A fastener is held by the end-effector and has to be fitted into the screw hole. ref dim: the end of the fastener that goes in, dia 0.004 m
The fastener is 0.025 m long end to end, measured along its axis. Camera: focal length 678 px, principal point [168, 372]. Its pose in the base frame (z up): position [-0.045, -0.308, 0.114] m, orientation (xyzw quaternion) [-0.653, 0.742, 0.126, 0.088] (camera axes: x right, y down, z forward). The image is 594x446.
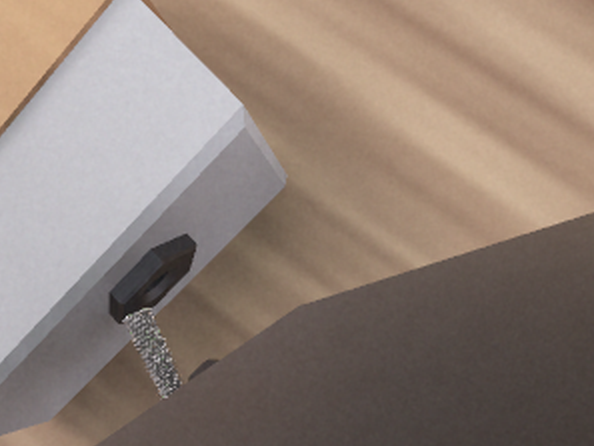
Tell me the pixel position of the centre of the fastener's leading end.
[136, 313]

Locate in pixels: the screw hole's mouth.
[158, 286]

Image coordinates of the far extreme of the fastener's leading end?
[138, 315]

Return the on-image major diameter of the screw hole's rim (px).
40 px

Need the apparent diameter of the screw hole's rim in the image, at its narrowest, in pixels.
10 px

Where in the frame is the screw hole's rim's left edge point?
[143, 300]

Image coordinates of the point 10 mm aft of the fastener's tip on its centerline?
[169, 384]

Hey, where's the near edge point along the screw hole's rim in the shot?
[155, 282]

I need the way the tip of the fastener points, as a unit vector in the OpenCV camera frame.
[-0.42, -0.91, 0.06]

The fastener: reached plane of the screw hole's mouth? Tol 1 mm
Yes

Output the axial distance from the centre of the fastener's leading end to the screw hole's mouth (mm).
0.7 mm

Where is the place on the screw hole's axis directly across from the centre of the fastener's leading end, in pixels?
[162, 290]

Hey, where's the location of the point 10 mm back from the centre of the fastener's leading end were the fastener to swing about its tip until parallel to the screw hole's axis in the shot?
[188, 371]

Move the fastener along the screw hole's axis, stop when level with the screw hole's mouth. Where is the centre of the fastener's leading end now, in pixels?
[133, 309]

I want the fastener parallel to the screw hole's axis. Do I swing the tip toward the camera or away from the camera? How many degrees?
Away, 4°

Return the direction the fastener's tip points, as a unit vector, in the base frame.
[0.95, 0.31, 0.00]

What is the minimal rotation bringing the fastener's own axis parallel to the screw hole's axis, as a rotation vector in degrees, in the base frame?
[0, 0, 17]

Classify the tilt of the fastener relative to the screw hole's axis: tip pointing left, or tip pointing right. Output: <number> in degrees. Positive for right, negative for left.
+17

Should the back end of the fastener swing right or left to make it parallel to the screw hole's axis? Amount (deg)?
Right, 17°

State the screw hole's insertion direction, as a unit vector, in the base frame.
[0.82, 0.58, 0.00]

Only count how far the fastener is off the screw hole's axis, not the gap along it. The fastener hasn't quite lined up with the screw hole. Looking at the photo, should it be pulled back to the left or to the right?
It should be pulled back to the right.

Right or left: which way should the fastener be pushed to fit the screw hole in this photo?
It should be pushed to the right.
